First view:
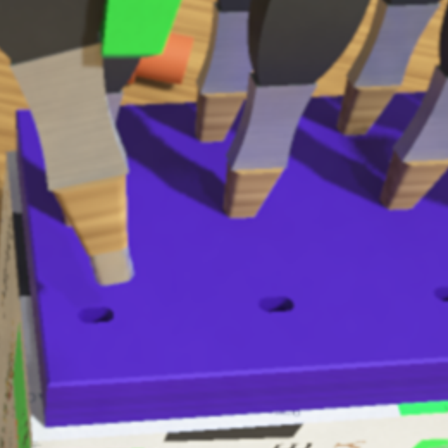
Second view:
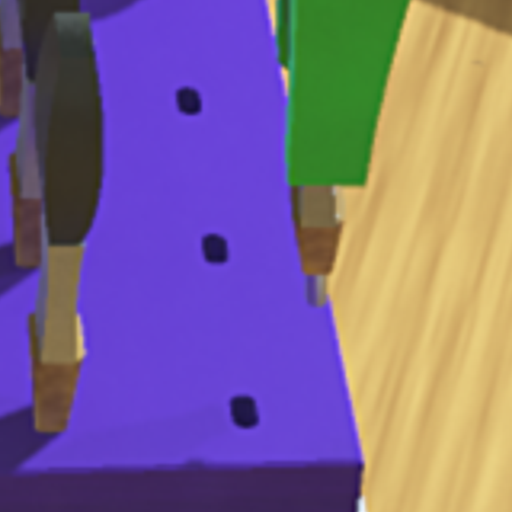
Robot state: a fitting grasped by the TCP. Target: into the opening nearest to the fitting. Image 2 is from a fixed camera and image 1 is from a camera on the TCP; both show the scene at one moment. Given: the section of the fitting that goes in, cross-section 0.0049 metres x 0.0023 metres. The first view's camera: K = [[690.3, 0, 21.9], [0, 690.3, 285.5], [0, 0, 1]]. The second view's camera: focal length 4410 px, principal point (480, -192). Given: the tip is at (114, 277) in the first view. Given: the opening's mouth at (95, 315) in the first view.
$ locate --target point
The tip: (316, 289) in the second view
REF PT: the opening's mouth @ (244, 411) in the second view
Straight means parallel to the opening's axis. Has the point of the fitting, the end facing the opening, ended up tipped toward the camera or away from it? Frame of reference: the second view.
Away from it
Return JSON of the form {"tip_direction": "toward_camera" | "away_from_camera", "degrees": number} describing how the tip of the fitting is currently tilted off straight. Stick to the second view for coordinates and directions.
{"tip_direction": "away_from_camera", "degrees": 16.2}
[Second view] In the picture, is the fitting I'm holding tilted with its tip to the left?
No
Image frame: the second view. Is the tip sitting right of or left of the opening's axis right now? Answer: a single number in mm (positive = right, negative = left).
6.3
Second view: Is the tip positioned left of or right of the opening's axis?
right
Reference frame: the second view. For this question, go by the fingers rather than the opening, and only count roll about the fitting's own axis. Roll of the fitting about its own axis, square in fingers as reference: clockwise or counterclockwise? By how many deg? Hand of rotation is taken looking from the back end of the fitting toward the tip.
clockwise, 0.7°
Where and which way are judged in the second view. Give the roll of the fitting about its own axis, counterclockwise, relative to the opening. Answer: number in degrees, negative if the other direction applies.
-4.3
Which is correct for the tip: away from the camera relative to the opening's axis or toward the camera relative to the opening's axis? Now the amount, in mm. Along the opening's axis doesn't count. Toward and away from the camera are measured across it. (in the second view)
away, 1.4 mm
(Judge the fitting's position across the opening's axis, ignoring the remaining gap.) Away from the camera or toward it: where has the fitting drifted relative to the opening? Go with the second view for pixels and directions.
Away from it
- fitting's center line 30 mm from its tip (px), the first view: (59, 62)
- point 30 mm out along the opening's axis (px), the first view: (116, 158)
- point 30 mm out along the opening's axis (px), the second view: (265, 184)
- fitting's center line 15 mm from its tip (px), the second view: (317, 202)
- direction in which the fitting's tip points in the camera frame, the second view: [-0.03, 0.67, 0.74]
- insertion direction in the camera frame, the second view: [-0.10, 0.84, 0.53]
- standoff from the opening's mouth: 16.1 mm
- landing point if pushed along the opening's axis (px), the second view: (304, 408)
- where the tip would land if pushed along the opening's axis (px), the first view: (103, 350)
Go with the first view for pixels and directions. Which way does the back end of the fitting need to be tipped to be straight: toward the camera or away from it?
The back end needs to be tipped toward the camera.
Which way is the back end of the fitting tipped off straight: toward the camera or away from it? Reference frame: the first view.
The back end is tipped away from the camera.
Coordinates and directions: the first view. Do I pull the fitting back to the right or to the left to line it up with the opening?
left
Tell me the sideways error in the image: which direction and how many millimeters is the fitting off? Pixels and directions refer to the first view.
Right, 1.8 mm
